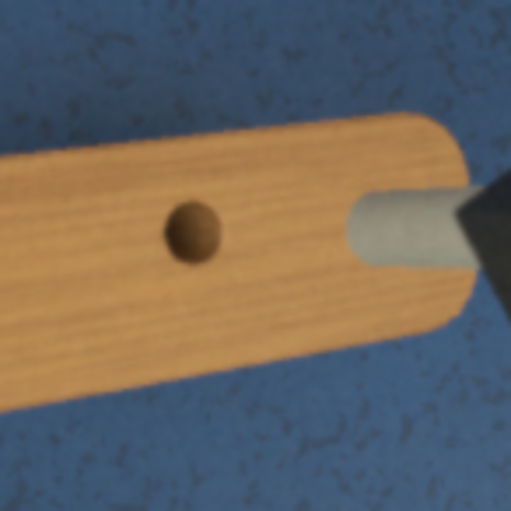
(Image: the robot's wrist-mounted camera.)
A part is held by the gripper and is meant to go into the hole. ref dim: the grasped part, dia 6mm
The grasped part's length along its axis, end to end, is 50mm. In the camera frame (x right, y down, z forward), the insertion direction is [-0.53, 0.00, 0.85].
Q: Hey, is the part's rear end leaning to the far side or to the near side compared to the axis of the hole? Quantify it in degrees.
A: 0°

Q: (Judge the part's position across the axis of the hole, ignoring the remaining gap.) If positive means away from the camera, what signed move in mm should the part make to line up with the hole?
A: +3.1 mm

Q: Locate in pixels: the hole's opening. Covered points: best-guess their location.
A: (195, 232)

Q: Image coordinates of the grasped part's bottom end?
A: (379, 228)

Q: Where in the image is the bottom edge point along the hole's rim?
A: (195, 263)

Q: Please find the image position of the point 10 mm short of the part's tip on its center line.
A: (445, 227)

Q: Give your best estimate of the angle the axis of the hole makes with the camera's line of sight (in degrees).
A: 23°

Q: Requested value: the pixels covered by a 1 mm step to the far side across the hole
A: 9.2

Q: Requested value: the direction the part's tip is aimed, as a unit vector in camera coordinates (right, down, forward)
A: [-0.53, 0.00, 0.85]

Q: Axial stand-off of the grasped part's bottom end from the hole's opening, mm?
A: 43.2 mm

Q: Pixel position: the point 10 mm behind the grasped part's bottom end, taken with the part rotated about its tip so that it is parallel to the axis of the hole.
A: (445, 227)

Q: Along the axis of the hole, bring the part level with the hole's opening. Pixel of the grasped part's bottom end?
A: (166, 230)
